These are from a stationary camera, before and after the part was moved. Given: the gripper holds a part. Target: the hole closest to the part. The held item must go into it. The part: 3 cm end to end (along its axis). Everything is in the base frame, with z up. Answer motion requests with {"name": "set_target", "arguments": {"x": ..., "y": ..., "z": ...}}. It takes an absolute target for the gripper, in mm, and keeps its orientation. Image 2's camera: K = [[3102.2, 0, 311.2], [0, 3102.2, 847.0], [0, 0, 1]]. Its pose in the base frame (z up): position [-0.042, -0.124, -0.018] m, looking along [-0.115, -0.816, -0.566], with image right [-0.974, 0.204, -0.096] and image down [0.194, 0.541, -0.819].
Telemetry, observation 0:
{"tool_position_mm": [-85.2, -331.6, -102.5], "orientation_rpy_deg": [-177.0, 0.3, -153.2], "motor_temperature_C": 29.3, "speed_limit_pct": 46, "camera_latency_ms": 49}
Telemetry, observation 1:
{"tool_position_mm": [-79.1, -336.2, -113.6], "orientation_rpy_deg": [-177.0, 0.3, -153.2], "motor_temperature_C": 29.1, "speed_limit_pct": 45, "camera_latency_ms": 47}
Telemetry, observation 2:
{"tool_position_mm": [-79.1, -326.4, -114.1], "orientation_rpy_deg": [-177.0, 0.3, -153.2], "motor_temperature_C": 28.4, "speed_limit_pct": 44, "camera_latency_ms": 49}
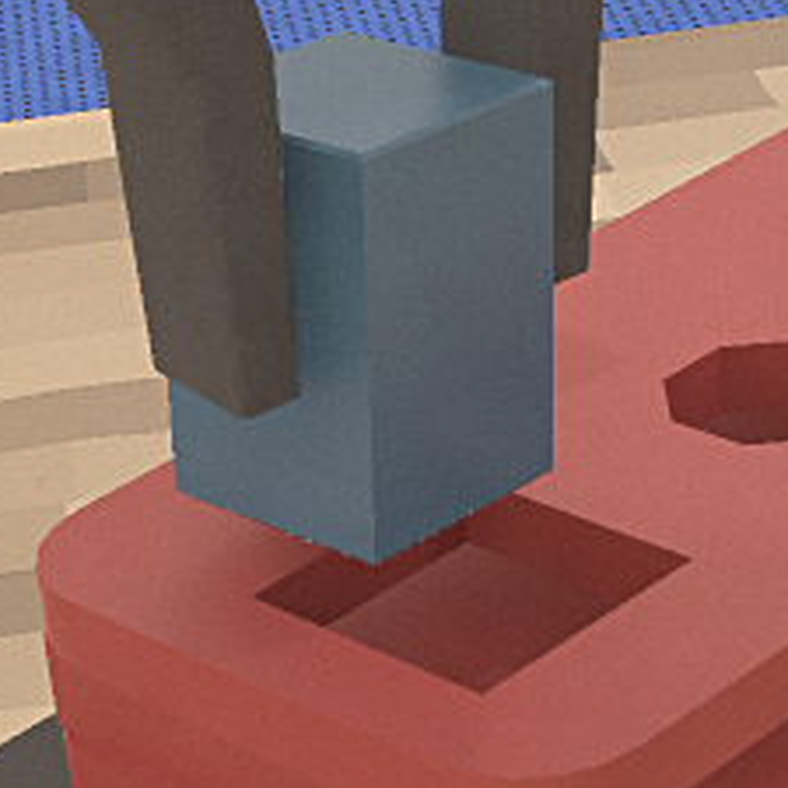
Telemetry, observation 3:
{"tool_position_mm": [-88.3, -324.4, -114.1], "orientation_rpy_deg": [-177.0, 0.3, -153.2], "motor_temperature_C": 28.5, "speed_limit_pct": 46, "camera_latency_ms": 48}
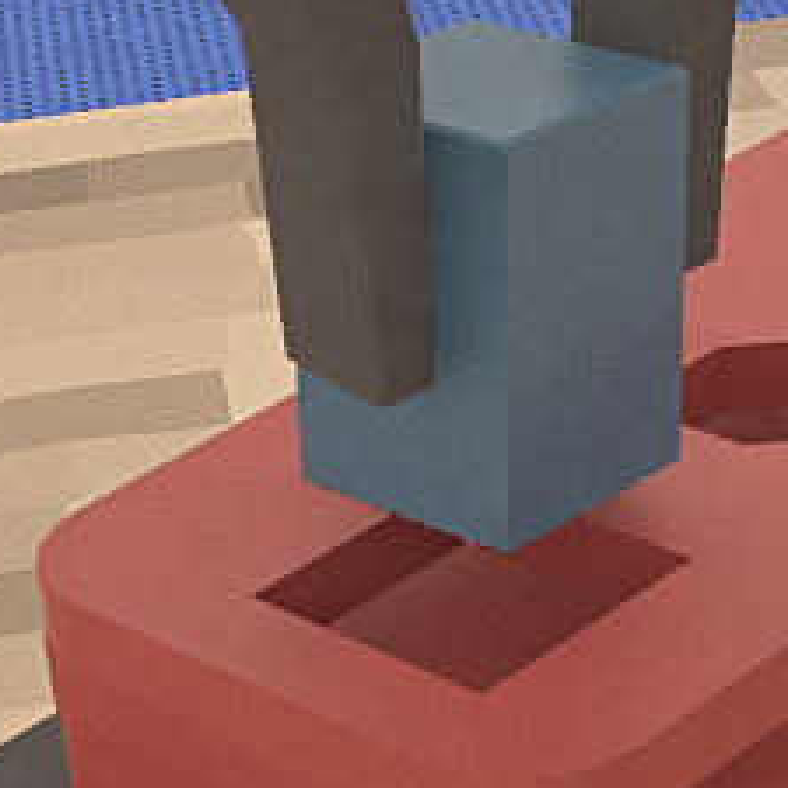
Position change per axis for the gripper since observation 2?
[-9.2, 2.0, 0.0]
